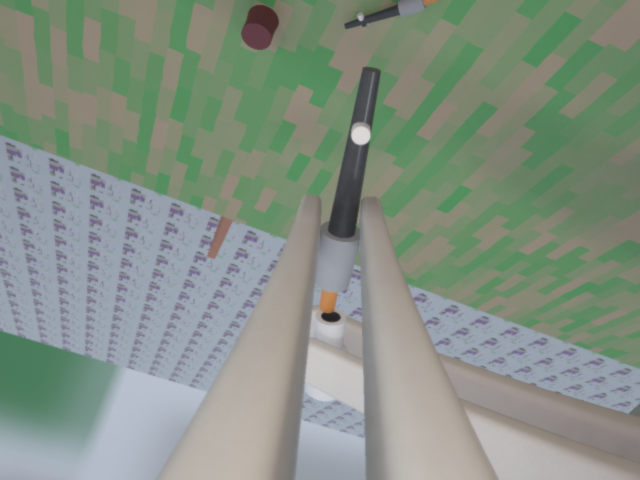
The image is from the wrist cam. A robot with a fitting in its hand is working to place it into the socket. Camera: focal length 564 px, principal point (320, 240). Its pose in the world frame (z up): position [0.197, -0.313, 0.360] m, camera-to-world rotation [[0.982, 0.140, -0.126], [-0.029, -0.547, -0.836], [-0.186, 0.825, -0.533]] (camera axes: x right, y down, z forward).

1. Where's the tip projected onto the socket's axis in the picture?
(330, 315)
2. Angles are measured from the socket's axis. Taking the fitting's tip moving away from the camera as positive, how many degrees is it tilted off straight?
4°
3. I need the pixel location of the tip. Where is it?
(326, 307)
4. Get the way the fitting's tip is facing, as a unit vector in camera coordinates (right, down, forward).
[-0.14, 0.85, 0.51]
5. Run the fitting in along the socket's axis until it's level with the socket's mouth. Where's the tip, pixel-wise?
(326, 309)
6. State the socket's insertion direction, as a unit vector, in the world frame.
[0.00, -0.86, 0.51]
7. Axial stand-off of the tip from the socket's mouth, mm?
0.4 mm
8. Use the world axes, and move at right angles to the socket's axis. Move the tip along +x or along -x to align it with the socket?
+x
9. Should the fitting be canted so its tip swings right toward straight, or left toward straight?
Right
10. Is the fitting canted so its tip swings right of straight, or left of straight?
Left
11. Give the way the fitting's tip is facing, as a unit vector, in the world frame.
[-0.09, -0.89, 0.45]
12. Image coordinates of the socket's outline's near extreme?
(330, 322)
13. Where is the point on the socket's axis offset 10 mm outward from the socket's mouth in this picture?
(334, 281)
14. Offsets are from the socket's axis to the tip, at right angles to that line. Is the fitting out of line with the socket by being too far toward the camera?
No
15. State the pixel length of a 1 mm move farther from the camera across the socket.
2.3
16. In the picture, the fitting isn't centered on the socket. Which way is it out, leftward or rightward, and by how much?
Leftward, 1.2 mm
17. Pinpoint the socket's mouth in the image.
(330, 316)
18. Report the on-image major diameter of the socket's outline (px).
19
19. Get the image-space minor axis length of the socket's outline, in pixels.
11
